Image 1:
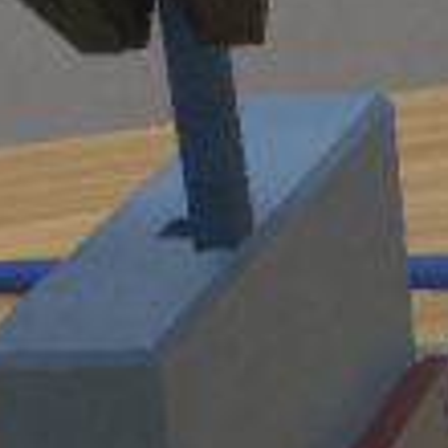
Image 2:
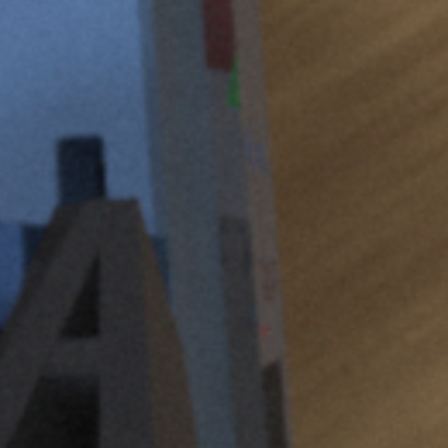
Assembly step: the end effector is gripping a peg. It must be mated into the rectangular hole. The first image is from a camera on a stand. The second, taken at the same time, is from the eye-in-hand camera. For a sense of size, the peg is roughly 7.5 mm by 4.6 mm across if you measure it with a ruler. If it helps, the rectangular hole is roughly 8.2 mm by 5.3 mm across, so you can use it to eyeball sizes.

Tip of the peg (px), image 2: (147, 271)
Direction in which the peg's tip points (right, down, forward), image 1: [0.10, 0.93, 0.36]
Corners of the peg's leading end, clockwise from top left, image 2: (124, 238), (166, 235), (171, 305), (128, 308)
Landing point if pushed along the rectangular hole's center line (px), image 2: (151, 271)
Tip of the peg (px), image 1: (224, 241)
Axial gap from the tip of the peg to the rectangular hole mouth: 1.5 mm
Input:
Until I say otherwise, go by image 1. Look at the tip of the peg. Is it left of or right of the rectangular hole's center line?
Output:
Right
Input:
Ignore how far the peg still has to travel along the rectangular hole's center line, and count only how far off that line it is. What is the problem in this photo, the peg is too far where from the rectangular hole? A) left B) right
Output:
B
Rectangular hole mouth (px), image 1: (188, 227)
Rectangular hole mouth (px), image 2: (81, 173)
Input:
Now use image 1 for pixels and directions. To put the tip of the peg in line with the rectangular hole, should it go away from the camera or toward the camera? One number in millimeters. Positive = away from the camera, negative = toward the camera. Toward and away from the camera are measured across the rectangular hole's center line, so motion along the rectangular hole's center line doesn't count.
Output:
+12.9
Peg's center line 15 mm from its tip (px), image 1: (202, 91)
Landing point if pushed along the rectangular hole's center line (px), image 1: (226, 256)
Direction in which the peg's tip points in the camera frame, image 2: [0.01, 0.05, 1.00]
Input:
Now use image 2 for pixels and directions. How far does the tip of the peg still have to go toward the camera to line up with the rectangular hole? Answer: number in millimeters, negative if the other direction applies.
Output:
-9.3
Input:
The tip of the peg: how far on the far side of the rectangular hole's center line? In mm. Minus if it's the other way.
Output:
-9.3
